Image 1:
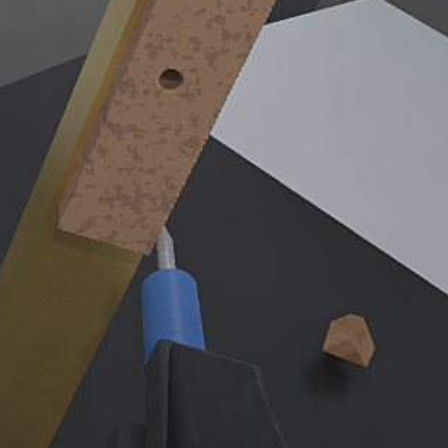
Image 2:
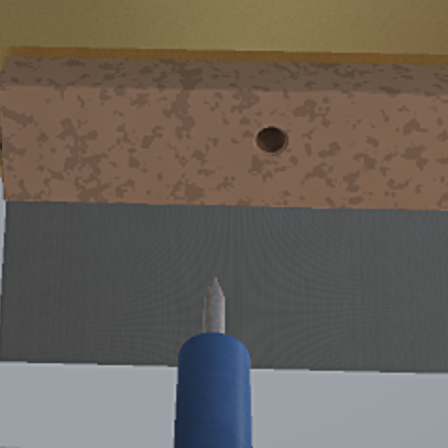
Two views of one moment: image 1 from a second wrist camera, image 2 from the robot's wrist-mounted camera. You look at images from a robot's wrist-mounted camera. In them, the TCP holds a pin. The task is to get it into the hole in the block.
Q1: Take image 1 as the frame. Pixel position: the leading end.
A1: (163, 225)
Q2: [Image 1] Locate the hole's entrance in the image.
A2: (170, 80)
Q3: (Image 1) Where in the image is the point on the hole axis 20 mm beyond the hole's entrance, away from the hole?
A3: (175, 126)
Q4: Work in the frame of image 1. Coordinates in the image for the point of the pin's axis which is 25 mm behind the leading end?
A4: (172, 325)
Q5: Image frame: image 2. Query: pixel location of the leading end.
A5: (214, 278)
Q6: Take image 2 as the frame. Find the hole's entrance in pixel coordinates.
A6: (270, 141)
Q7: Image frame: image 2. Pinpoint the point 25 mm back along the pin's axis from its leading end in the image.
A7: (213, 406)
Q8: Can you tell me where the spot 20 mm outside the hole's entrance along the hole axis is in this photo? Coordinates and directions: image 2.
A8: (280, 204)
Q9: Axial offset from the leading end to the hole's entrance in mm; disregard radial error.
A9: 39 mm
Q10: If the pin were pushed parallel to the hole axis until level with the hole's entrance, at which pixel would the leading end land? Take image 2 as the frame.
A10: (208, 143)
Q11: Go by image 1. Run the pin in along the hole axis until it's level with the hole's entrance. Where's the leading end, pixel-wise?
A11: (155, 121)
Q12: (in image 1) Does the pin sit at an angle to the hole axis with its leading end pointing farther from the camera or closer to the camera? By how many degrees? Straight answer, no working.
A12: Closer, 3 degrees
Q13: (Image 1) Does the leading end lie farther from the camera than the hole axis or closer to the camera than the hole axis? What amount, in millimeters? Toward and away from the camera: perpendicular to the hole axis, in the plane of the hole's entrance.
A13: Farther, 11 mm
